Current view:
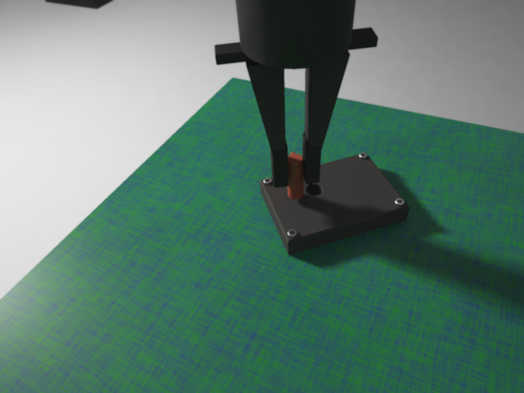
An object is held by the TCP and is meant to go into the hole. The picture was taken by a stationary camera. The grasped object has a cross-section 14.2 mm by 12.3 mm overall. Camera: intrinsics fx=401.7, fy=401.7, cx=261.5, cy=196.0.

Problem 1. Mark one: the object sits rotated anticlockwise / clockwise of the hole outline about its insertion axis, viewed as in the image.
clockwise
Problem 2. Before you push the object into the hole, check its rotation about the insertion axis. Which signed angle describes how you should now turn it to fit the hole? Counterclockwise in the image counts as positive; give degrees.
+11°
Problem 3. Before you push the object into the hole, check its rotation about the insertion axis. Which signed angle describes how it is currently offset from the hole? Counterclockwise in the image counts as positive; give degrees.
-11°
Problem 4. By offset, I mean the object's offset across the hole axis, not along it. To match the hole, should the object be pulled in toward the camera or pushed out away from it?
Pushed out
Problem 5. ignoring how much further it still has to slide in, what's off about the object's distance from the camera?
it's too close
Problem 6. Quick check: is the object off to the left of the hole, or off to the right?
It's off to the left.
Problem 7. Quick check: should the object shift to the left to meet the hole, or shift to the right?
It should shift to the right.
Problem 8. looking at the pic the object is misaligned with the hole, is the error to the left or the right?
to the left
